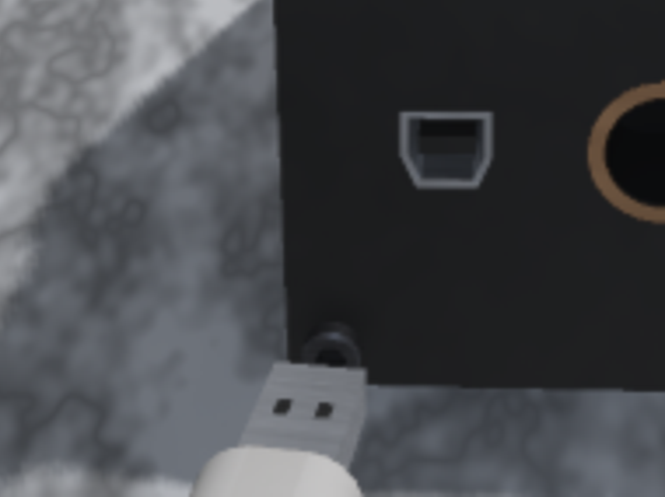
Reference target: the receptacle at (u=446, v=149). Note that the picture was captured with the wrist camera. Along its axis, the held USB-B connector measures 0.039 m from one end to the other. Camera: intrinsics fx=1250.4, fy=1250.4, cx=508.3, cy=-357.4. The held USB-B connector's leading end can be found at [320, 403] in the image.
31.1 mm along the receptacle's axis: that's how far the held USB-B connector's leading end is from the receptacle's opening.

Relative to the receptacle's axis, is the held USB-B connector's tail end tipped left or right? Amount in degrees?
6° left

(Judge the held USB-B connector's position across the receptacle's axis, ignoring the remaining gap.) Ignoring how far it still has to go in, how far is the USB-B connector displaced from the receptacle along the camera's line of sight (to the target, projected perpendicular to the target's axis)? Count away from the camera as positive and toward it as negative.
+5.1 mm

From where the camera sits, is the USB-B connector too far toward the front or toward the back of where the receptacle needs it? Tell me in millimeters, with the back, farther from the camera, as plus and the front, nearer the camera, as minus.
+5.1 mm

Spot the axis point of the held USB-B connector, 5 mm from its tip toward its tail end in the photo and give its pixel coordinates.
[305, 444]

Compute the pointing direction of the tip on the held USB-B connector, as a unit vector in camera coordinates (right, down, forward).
[0.11, -0.08, 0.99]

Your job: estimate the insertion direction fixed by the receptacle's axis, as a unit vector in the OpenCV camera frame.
[0.02, -0.21, 0.98]

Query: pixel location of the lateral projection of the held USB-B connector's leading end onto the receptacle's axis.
[420, 369]

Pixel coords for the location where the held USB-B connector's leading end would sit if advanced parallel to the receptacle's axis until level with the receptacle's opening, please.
[368, 178]

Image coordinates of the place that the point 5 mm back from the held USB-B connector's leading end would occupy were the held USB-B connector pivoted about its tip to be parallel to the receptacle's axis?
[310, 452]
